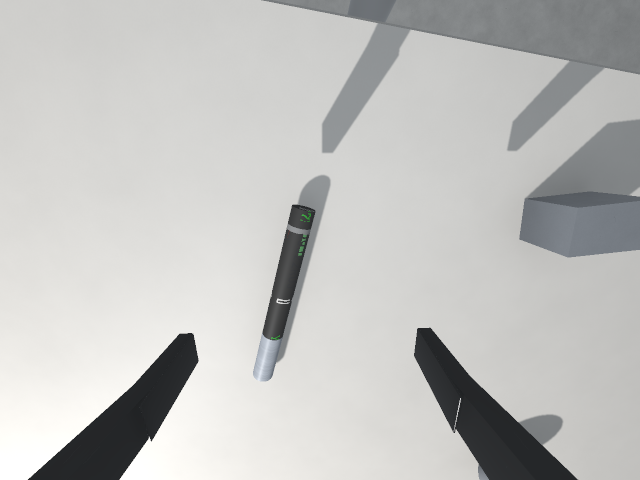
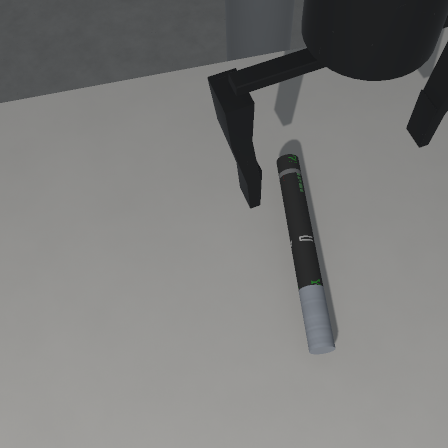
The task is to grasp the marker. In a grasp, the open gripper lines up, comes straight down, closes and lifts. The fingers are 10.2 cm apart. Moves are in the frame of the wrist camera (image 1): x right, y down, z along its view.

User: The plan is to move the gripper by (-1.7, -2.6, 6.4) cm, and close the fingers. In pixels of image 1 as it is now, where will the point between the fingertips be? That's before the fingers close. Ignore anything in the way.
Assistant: (288, 271)

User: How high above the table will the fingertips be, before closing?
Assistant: 0.5 cm

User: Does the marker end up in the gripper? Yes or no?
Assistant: Yes

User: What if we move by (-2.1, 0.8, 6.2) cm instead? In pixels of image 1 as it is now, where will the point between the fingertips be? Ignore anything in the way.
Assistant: (282, 319)

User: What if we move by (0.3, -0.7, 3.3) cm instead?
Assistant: (313, 310)

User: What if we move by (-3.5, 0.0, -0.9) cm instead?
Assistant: (225, 353)

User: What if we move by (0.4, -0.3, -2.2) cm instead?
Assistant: (313, 361)
